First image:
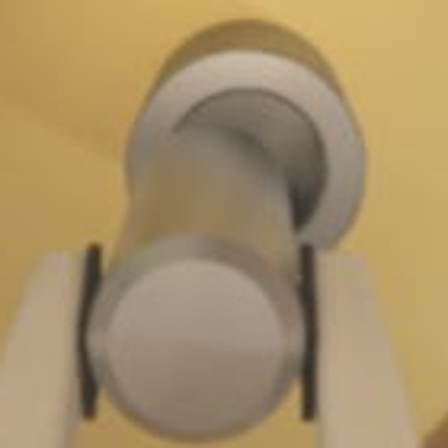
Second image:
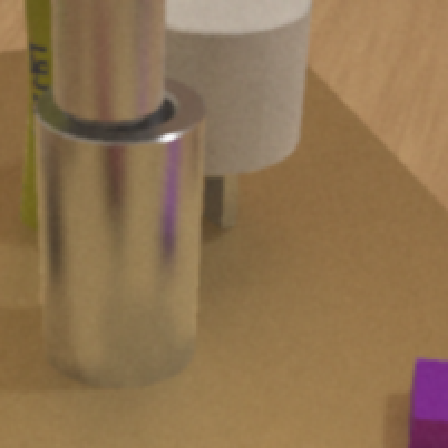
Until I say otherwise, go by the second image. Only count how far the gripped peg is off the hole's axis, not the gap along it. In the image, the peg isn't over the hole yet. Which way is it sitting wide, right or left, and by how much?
Left, 2.1 mm

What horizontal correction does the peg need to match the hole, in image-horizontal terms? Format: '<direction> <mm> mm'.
right 2.1 mm

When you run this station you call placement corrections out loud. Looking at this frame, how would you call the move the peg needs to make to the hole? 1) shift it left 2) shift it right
2

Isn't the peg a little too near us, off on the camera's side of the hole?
Yes

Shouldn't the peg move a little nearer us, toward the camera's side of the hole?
No

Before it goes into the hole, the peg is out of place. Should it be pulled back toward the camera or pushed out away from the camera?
Pushed out
